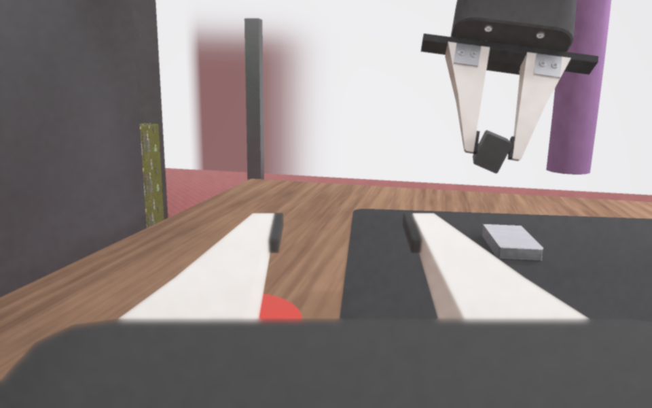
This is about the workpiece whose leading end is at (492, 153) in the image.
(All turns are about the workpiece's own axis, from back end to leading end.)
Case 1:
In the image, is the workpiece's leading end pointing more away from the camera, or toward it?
Toward

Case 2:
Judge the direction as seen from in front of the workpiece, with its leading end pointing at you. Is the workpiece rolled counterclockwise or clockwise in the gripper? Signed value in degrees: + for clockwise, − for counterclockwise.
14

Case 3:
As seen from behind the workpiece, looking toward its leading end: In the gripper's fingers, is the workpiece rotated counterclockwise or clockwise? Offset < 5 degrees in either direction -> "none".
Counterclockwise
